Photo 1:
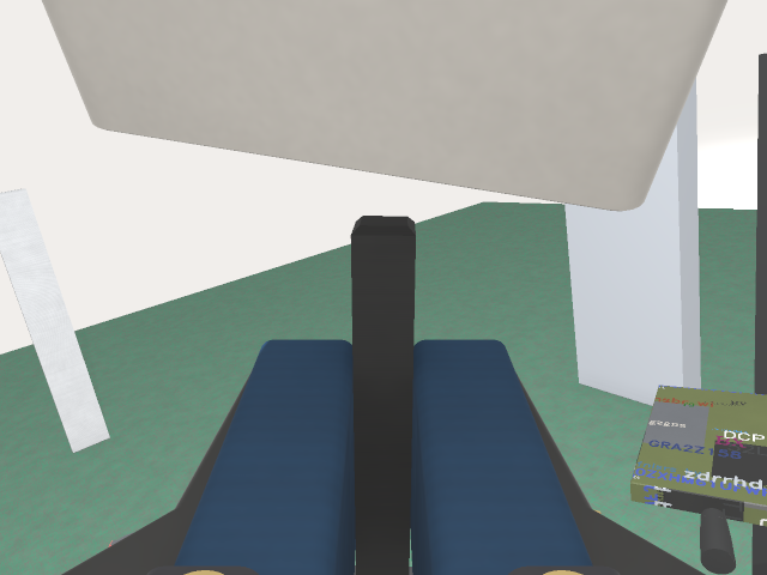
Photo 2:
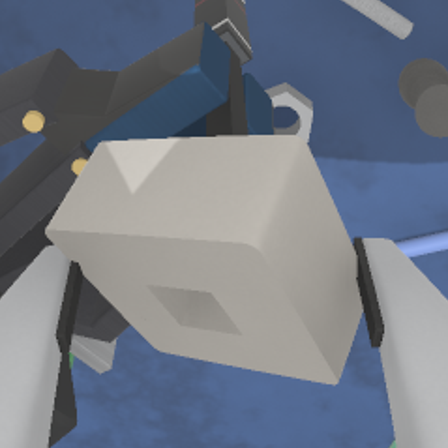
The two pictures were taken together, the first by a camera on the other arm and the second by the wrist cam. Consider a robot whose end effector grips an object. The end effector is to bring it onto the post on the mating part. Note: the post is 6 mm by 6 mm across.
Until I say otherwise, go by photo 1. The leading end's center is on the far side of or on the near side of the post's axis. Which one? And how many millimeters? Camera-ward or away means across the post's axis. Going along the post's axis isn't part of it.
0 mm
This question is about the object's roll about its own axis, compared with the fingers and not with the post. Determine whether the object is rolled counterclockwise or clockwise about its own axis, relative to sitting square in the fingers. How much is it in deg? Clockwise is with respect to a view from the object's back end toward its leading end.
counterclockwise, 26 deg
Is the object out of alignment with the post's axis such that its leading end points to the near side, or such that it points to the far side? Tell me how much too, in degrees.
far side, 29 deg
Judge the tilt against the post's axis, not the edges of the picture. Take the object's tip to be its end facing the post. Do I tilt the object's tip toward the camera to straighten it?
Yes.
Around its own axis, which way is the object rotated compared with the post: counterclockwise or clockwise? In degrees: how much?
clockwise, 13 deg
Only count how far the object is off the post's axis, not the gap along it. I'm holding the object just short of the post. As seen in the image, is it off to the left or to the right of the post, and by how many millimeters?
To the right, 2 mm
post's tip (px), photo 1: [384, 220]
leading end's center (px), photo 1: [406, 41]
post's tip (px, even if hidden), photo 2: [228, 157]
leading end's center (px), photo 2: [238, 216]
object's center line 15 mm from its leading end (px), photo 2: [204, 288]
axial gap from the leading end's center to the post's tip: 16 mm
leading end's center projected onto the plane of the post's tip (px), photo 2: [234, 163]
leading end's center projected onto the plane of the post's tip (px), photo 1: [403, 220]
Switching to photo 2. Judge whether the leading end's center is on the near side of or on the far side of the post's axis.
far side
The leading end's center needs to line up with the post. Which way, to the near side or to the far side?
near side
